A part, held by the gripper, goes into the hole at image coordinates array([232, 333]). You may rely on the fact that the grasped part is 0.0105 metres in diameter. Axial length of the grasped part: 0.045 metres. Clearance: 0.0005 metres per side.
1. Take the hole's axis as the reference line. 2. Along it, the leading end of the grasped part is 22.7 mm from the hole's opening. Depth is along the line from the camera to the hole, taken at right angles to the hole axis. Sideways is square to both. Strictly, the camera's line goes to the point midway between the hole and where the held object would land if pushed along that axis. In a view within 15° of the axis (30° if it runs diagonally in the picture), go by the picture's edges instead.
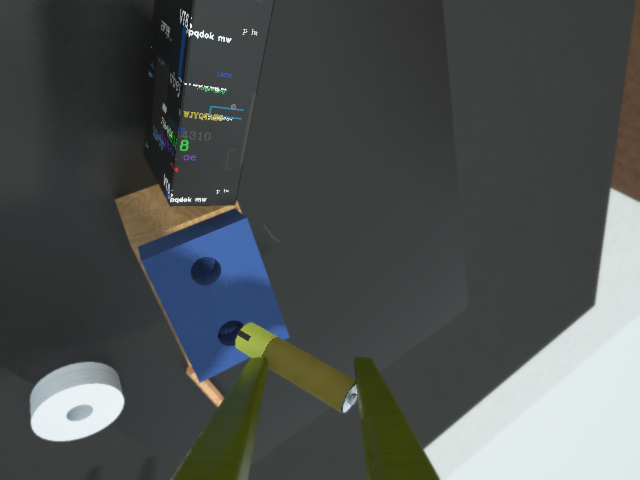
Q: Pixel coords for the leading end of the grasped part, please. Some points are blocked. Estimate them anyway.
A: [244, 335]
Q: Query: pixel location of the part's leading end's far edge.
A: [247, 344]
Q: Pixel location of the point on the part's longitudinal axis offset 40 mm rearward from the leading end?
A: [340, 391]
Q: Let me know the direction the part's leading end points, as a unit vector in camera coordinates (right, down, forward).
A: [-0.82, -0.34, 0.46]
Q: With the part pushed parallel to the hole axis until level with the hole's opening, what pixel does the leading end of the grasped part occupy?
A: [229, 310]
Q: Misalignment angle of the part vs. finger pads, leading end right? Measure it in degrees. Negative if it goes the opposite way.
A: -55
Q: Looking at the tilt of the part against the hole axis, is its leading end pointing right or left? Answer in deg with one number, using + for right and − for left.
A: -24
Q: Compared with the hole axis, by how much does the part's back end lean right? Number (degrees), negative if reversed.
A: 24
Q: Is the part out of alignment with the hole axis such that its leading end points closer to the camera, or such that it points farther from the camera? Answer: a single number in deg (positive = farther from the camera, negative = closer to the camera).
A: -25
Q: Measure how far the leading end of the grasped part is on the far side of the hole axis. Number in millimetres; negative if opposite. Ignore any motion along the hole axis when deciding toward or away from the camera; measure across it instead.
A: -9.8
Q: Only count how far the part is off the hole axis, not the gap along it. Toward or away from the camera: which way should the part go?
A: Away from the camera
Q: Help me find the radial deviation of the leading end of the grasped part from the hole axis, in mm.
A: 10.5 mm
